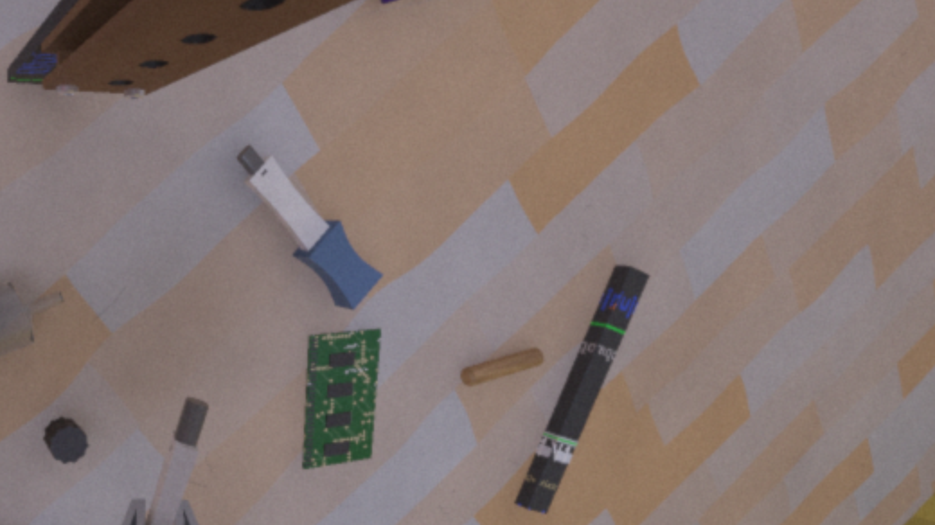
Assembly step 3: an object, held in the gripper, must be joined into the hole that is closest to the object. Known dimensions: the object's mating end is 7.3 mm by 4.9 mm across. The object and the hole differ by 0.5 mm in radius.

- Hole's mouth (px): (198, 39)
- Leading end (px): (197, 401)

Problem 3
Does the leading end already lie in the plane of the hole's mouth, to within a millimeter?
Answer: No
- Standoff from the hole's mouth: 69.2 mm
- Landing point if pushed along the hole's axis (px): (207, 35)

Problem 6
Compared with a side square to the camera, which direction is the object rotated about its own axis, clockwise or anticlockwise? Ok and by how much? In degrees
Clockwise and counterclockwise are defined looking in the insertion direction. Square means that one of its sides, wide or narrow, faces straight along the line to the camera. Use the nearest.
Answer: Clockwise, 8°

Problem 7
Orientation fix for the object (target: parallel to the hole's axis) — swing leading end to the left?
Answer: Yes

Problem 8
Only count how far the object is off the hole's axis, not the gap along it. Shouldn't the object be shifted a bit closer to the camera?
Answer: No

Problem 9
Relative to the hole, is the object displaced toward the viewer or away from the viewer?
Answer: Toward the viewer

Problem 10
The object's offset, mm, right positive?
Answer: 1.6 mm

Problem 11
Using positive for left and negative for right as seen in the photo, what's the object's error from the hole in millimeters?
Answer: -1.6 mm

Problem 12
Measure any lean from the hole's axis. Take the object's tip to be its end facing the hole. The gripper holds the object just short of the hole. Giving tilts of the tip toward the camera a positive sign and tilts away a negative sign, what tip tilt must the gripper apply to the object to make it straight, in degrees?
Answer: +6°

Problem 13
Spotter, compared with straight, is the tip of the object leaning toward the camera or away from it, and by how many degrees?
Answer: Away from the camera, 6°
